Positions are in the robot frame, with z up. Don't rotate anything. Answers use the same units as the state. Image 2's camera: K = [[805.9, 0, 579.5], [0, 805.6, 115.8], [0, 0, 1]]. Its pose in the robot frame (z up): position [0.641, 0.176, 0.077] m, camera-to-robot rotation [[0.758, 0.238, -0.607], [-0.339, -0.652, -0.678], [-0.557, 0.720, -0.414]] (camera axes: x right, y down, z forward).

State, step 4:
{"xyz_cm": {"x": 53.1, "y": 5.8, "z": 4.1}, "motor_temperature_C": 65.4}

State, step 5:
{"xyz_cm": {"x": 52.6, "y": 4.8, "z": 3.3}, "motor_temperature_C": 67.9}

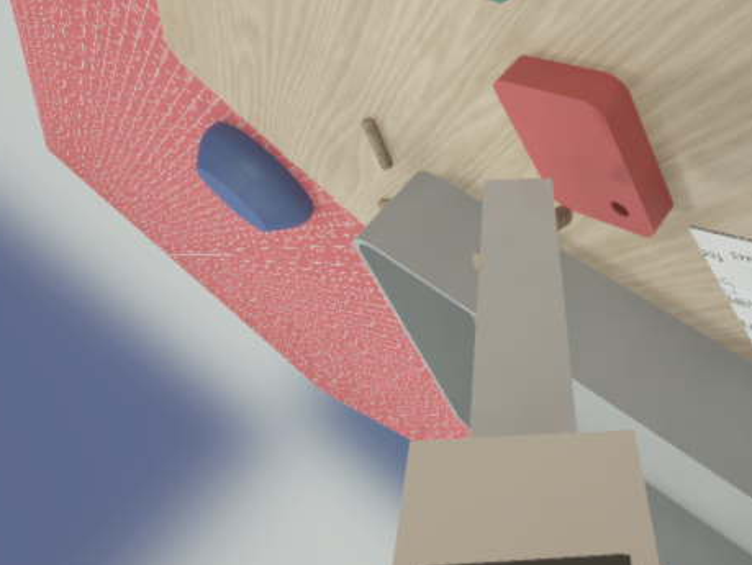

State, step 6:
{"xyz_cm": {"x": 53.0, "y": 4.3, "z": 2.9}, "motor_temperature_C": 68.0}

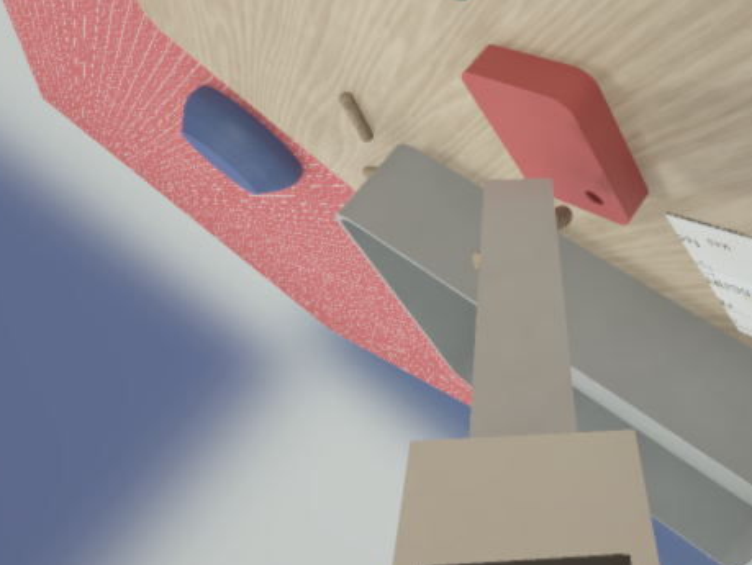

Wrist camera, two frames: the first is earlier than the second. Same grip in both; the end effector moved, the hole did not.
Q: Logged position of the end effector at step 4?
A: {"x": 53.1, "y": 5.8, "z": 4.1}

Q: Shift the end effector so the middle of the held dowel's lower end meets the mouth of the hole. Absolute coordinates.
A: {"x": 53.0, "y": 3.8, "z": 2.1}
